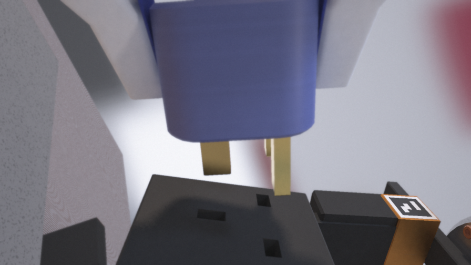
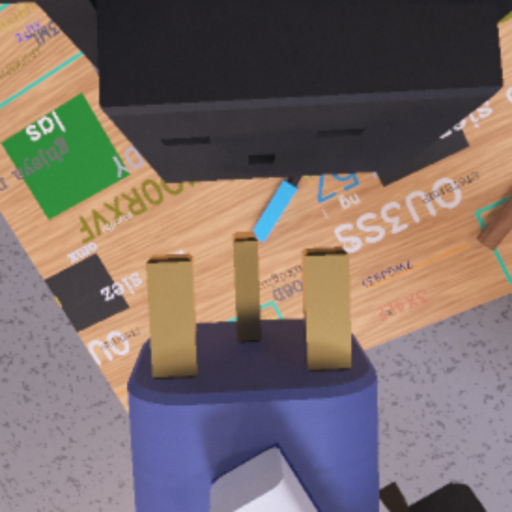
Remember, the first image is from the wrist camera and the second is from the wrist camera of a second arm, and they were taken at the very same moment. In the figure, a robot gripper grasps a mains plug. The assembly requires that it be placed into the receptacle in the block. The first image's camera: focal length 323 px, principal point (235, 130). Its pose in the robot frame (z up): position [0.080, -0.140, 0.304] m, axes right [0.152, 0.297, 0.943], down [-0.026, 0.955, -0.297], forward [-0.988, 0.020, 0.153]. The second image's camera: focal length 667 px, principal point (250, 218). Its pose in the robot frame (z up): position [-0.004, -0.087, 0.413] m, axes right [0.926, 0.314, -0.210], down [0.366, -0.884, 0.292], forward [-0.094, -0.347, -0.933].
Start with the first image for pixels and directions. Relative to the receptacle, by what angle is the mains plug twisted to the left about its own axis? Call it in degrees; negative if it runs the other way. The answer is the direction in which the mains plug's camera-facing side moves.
1
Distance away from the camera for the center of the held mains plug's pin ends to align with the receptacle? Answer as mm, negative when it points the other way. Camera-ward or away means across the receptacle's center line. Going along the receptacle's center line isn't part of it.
-3
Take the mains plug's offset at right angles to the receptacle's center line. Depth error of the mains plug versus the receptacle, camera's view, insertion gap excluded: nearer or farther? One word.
farther
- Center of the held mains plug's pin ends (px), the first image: (243, 171)
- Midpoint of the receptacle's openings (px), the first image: (236, 217)
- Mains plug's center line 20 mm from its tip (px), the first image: (239, 106)
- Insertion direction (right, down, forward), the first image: [-0.17, 0.91, 0.38]
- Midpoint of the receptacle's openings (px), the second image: (262, 150)
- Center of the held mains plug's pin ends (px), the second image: (245, 241)
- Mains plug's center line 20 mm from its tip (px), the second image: (250, 365)
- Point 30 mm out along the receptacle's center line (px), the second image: (273, 343)
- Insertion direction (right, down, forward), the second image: [-0.05, -0.99, 0.10]
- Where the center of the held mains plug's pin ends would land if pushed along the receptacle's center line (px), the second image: (240, 151)
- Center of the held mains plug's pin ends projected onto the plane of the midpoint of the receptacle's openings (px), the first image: (235, 210)
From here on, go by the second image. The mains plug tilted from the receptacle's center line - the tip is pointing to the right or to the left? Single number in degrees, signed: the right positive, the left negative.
1
